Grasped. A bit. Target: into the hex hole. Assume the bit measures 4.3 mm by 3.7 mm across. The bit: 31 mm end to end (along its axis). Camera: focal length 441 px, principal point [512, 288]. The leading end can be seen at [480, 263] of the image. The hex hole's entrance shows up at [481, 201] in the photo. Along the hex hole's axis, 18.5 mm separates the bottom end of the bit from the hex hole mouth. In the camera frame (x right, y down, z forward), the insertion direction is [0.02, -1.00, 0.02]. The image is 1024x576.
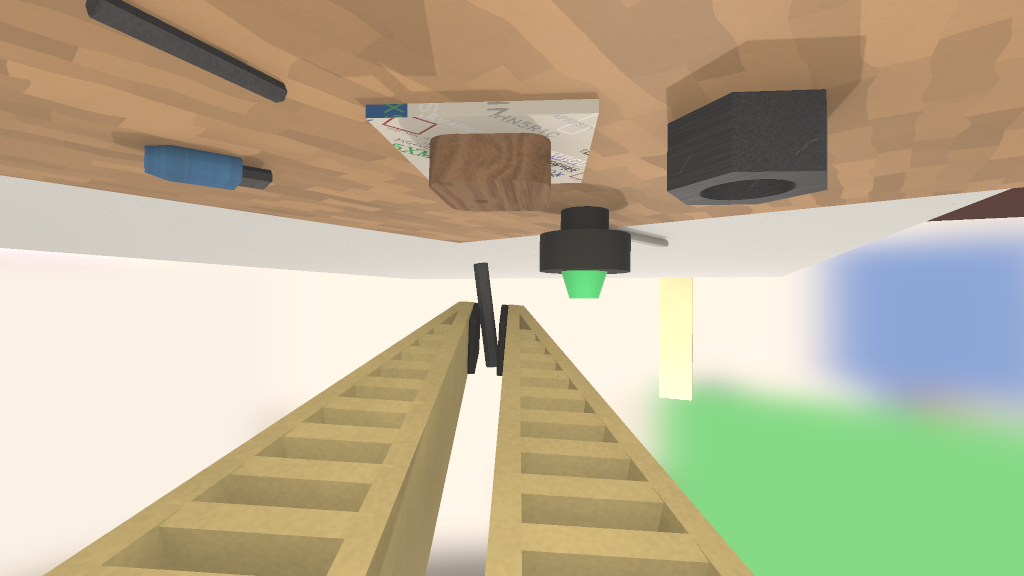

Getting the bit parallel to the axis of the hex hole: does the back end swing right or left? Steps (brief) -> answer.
Leading end at [480, 263]
30 mm back along its center line: [492, 362]
If it were straight, that would be at [478, 364]
The difference has a component of 14.0 px right
At about 3.37 px/mm, that's 14.0 / 3.37 = 4.2 mm
Its back end leans asin(4.2 / 30) = 8° that way, so its leading end points left
Answer: left

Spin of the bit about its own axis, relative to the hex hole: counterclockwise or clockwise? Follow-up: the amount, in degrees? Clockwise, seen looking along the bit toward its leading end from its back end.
Hard to tell from this view: probably between 13° clockwise and 19° counterclockwise. A closer look or another angle would help.

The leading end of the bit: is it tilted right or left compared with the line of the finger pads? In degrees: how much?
left, 11°

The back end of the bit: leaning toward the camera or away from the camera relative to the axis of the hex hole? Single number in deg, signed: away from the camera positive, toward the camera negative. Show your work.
Leading end at [480, 263]
30 mm back along its center line: [492, 362]
If it were straight, that would be at [478, 364]
The difference has a component of 0.6 px away from the camera
At about 0.5 px/mm, that's 0.6 / 0.5 = 1.2 mm
Its back end leans asin(1.2 / 30) = 2° that way, so its leading end points toward the camera
Answer: 2
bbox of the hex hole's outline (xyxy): [474, 199, 488, 202]
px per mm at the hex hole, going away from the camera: 0.7
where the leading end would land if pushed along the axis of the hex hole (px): [481, 201]
